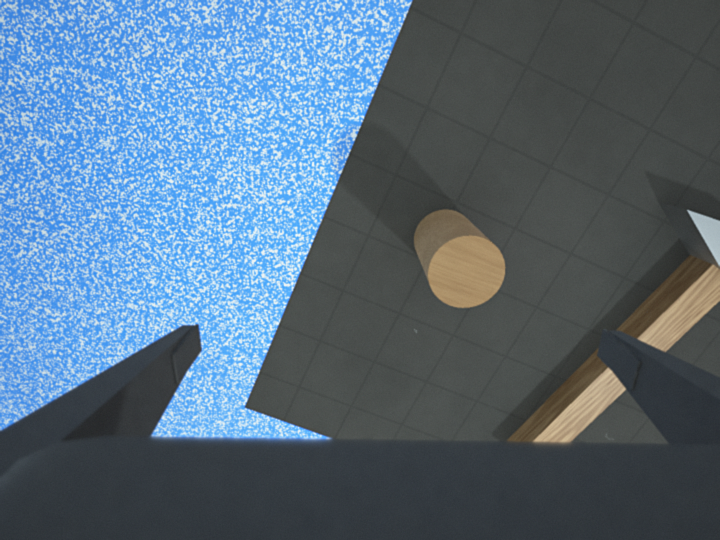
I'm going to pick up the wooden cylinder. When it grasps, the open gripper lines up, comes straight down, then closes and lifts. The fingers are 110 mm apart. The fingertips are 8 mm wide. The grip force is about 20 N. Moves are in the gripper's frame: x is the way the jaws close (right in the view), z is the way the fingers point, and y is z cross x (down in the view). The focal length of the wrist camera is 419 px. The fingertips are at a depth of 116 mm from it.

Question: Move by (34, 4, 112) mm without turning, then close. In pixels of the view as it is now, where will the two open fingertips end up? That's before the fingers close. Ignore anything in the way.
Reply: (341, 242) and (549, 244)

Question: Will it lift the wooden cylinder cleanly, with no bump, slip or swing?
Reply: Yes
